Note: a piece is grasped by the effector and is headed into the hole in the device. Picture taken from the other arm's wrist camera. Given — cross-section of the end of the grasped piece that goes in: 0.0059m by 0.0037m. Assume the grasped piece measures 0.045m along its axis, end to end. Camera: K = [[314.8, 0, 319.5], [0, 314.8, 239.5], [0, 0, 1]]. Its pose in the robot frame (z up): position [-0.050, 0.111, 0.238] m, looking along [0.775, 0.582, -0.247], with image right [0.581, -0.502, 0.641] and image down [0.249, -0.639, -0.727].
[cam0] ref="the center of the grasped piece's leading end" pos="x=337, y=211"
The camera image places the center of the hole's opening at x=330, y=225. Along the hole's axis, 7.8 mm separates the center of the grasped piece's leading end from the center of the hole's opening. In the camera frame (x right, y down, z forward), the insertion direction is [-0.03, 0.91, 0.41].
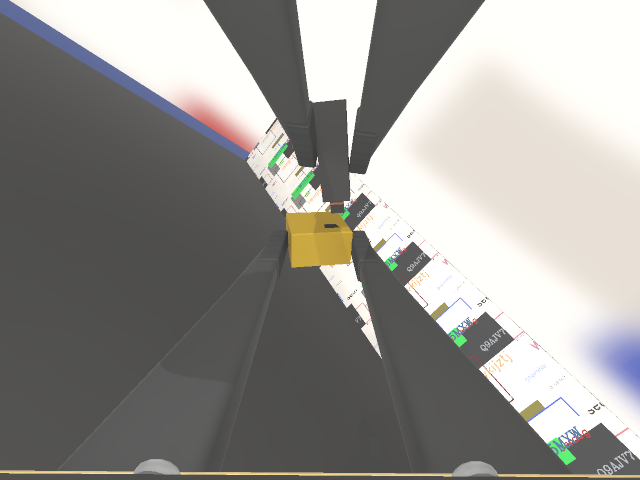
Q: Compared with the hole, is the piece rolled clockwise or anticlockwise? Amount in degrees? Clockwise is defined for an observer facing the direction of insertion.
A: Unclear from this view: somewhere between 45° clockwise and 10° clockwise. I'd look again from closer, or from another side.
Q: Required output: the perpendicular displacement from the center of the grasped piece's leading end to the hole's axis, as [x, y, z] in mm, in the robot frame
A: [0.0, 3.4, -1.4]
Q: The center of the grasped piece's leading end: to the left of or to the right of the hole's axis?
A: Right
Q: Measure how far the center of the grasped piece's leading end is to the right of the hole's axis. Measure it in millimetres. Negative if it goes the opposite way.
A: 2.8
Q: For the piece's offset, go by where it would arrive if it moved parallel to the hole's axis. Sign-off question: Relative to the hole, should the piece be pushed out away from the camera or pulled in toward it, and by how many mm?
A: Out away from the camera, 2.5 mm
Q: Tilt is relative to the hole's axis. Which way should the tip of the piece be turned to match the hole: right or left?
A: Left
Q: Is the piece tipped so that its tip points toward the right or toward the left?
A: Its tip points toward the right.
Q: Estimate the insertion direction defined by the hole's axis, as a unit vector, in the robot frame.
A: [0.53, -0.33, -0.78]
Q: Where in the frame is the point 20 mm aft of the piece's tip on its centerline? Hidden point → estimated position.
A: x=334, y=165
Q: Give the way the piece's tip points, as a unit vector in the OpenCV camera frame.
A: [0.09, 0.92, 0.38]
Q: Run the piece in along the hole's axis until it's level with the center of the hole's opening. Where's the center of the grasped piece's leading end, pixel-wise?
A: x=337, y=228
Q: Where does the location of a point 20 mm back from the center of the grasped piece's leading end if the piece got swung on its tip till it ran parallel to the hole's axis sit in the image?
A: x=340, y=165
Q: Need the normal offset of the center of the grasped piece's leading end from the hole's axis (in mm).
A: 3.7
